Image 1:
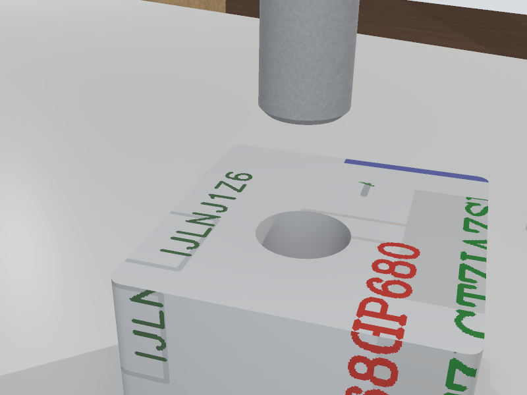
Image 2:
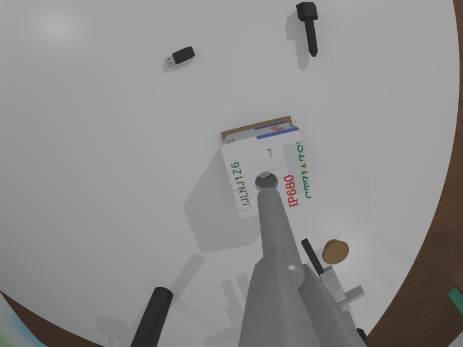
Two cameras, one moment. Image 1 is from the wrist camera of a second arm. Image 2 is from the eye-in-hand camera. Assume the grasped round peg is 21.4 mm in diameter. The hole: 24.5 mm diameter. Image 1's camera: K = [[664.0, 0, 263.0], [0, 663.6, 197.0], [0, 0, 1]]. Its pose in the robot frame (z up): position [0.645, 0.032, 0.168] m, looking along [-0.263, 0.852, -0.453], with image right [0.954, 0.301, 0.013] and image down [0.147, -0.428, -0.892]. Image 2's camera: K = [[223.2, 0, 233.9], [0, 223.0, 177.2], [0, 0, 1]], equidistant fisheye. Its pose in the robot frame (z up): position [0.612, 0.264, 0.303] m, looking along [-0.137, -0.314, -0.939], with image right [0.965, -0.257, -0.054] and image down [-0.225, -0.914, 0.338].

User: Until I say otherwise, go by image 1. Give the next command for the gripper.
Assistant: It's lined up and straight, so guide it straight in.
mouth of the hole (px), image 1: (303, 233)
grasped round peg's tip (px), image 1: (304, 110)
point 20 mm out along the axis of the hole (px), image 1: (306, 162)
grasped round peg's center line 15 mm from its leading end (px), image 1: (307, 46)
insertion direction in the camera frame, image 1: [-0.01, 0.89, 0.45]
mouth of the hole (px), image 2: (266, 183)
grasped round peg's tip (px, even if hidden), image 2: (268, 197)
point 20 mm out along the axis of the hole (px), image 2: (268, 190)
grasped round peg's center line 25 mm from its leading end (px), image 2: (271, 210)
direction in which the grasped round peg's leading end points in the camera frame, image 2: [0.04, -0.34, 0.94]
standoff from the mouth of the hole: 33.3 mm
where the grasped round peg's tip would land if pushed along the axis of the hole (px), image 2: (265, 184)
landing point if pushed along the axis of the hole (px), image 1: (298, 234)
